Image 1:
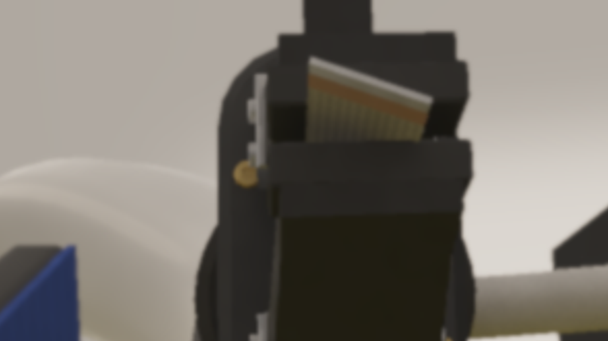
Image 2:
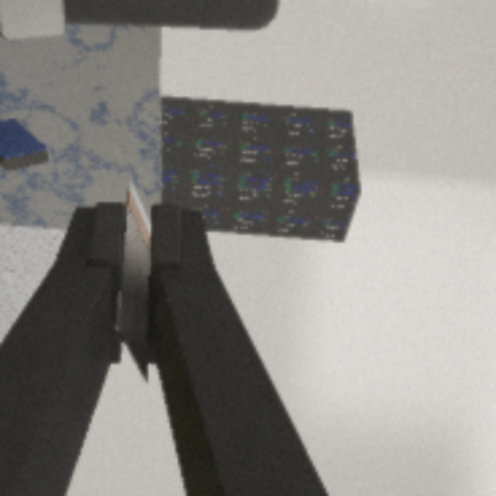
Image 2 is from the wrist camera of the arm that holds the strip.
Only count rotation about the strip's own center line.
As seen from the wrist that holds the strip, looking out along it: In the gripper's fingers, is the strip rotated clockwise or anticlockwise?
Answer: anticlockwise
